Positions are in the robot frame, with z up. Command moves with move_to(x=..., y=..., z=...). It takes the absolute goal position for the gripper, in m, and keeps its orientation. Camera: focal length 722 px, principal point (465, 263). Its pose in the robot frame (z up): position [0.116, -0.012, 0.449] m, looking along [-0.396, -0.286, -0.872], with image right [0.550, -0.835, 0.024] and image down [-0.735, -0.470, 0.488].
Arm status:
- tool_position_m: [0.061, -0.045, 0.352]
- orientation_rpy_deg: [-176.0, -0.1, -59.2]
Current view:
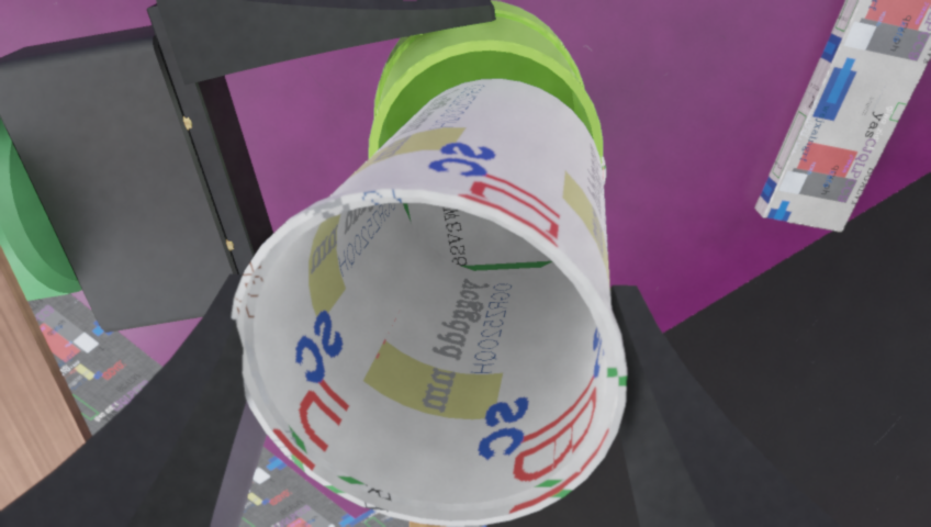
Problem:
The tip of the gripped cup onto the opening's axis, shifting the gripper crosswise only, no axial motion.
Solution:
move_to(x=0.062, y=-0.042, z=0.352)

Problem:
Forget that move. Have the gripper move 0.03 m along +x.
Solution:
move_to(x=0.091, y=-0.045, z=0.352)
